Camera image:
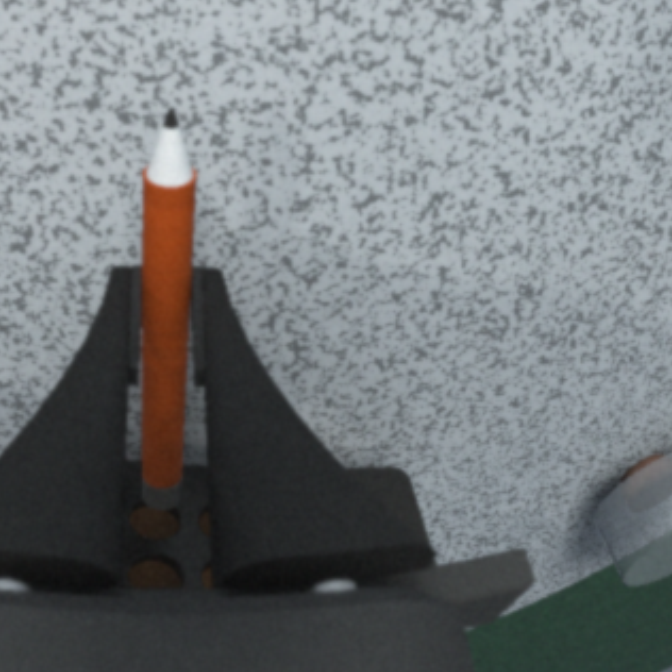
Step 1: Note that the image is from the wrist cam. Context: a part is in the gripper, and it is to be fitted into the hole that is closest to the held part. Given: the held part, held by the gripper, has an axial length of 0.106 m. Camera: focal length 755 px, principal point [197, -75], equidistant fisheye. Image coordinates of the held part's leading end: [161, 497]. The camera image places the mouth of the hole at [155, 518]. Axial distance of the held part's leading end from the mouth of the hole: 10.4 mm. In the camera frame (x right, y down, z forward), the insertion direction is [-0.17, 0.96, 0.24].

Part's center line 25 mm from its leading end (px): [162, 436]
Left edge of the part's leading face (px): [147, 494]
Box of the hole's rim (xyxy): [129, 497, 181, 538]
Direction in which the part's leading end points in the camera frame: [-0.04, 0.97, 0.22]
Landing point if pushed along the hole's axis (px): [155, 518]
